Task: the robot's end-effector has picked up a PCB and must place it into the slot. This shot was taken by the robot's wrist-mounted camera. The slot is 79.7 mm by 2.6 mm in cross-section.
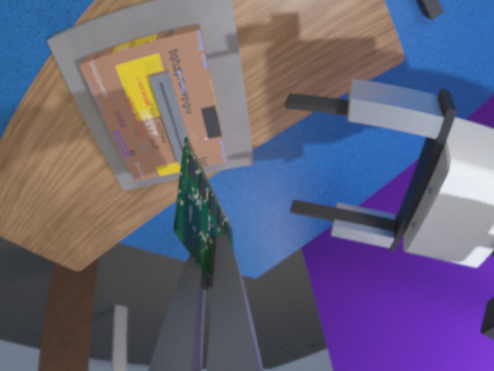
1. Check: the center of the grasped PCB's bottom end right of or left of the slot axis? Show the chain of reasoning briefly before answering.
Leading end at (211, 188), slot at (173, 123)
Gap along the axis ≈ 88.1 mm
Pushed straight in, it lands at (204, 113)
Its miss has a component of 30.6 px right
Scale that way ≈ 1.2 px/mm
Offset = 30.6 / 1.2 = 25.5 mm
Answer: right
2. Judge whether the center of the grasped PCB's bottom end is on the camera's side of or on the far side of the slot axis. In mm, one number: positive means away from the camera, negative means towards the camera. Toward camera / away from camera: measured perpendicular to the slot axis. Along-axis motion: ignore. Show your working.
Leading end at (211, 188), slot at (173, 123)
Gap along the axis ≈ 88.1 mm
Pushed straight in, it lands at (204, 113)
Its miss has a component of 9.0 px towards the camera
Scale that way ≈ 1.01 px/mm
Offset = 9.0 / 1.01 = 8.9 mm
Answer: -8.9
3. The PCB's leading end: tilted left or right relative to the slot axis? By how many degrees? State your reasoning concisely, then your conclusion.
Leading end at (211, 188)
30 mm back along its center line: (211, 226)
If it were straight, that would be at (215, 227)
The difference has a component of 4.1 px left
At about 1.85 px/mm, that's 4.1 / 1.85 = 2.2 mm
Its rear end leans asin(2.2 / 30) = 4° that way, so its leading end points right
Answer: 4° right
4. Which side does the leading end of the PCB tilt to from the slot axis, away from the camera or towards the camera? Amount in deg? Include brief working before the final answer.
Leading end at (211, 188)
30 mm back along its center line: (211, 226)
If it were straight, that would be at (215, 227)
The difference has a component of 1.5 px towards the camera
At about 1.13 px/mm, that's 1.5 / 1.13 = 1.3 mm
Its rear end leans asin(1.3 / 30) = 2° that way, so its leading end points away from the camera
Answer: 2° away
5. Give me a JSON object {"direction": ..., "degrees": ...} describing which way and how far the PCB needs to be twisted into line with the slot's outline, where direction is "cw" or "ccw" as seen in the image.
{"direction": "cw", "degrees": 9}
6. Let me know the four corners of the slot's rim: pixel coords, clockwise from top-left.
(159, 83), (162, 82), (186, 157), (183, 158)
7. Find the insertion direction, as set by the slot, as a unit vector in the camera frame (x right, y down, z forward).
[-0.12, -0.80, 0.59]
